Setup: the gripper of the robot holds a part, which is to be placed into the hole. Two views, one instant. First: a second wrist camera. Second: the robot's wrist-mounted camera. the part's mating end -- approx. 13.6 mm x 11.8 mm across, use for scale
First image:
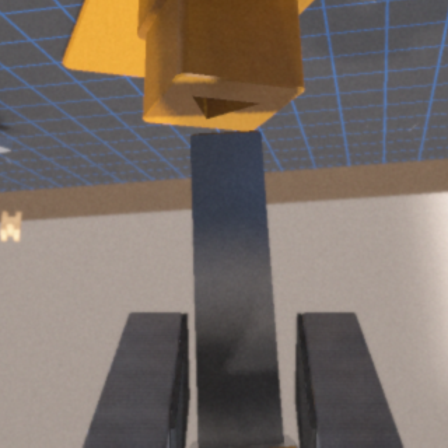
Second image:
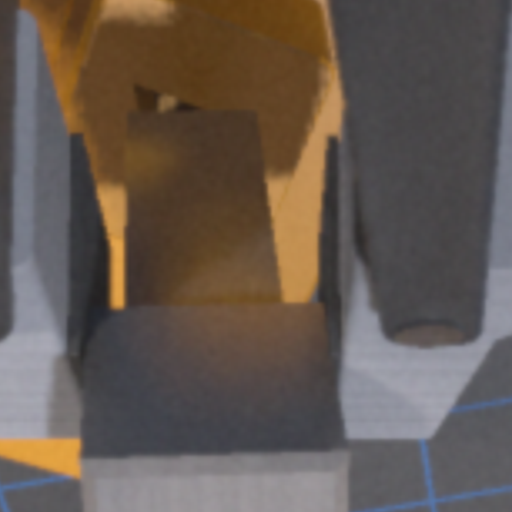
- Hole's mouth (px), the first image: (220, 106)
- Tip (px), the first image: (225, 137)
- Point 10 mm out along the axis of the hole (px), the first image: (220, 154)
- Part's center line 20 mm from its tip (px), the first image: (231, 243)
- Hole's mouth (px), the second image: (184, 140)
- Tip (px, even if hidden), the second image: (192, 143)
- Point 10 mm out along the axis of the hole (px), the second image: (183, 178)
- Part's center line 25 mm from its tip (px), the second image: (199, 251)
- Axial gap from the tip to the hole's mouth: 0.73 cm
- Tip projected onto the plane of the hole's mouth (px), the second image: (193, 117)
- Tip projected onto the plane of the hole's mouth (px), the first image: (225, 101)

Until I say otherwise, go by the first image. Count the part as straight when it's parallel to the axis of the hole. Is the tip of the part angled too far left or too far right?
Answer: Too far left

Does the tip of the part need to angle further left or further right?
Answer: Further right

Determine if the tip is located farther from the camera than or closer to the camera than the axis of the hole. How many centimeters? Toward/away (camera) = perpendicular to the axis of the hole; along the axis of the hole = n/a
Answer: 0.28 cm closer

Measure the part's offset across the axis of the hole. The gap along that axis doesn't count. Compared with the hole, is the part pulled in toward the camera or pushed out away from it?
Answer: Pulled in

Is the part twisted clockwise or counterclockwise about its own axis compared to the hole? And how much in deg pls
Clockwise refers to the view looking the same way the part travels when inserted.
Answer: 21° counterclockwise

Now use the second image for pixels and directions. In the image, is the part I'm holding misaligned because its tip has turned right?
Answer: No

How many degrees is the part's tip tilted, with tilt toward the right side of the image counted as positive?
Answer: -2°
